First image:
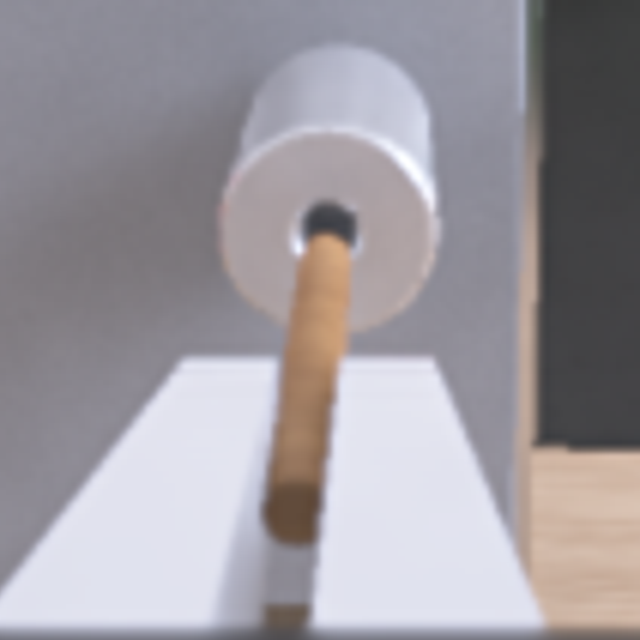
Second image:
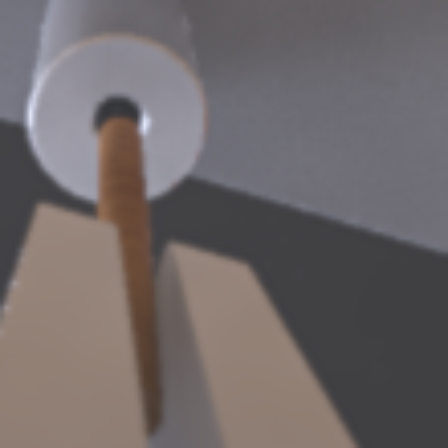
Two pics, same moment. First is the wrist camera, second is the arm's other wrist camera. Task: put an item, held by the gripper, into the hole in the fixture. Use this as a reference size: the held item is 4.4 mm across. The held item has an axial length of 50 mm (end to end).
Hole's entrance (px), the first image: (327, 233)
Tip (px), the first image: (325, 261)
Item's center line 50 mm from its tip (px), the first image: (297, 511)
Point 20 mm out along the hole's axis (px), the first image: (319, 306)
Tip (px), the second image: (120, 138)
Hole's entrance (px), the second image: (118, 121)
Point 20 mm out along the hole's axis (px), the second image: (120, 195)
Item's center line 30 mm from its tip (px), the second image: (124, 271)
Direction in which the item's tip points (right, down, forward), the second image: [0.00, -0.25, 0.97]
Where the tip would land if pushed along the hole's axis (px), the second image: (119, 116)
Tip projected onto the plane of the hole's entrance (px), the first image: (327, 239)
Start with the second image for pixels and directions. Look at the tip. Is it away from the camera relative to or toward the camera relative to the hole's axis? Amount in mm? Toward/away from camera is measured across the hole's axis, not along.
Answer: Toward, 1 mm
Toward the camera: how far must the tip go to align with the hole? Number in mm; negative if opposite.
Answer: -1
